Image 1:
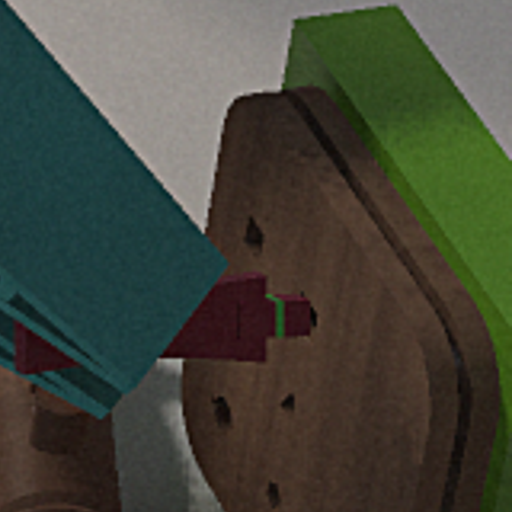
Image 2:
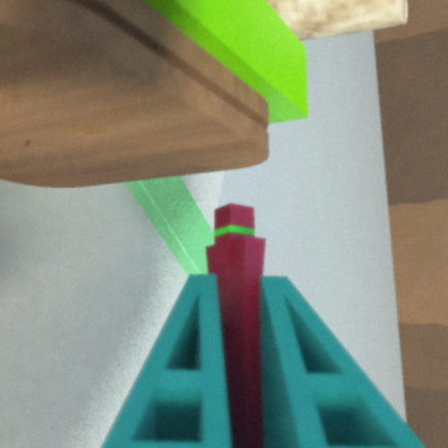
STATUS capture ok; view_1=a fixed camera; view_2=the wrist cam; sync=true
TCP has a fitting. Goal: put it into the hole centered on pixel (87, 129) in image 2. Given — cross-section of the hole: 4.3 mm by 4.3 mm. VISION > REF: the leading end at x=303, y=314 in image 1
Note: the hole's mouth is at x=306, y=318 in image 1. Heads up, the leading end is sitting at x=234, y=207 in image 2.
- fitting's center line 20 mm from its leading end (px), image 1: x=121, y=323
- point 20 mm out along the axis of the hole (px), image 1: x=135, y=344
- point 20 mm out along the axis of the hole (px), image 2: x=75, y=288
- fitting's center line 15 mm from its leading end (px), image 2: x=234, y=324
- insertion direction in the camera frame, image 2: [0.03, -0.97, 0.24]
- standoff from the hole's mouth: 8.9 mm
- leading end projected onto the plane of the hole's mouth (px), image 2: x=234, y=143
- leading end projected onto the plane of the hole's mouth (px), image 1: x=382, y=302
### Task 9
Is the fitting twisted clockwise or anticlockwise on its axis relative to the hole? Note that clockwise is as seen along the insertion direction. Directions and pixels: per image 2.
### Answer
anticlockwise
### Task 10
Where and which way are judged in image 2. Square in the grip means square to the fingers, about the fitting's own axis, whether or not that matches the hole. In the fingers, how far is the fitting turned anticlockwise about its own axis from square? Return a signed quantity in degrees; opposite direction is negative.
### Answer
-29
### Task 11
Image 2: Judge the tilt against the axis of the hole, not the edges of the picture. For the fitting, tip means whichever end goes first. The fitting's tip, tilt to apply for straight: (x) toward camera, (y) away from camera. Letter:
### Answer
x
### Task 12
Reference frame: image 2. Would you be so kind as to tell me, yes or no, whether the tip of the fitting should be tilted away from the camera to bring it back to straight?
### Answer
No
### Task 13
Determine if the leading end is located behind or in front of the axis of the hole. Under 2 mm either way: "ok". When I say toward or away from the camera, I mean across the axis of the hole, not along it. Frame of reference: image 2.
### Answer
behind
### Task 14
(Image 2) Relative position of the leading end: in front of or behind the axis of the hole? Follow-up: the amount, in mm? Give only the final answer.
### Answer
3.7 mm behind
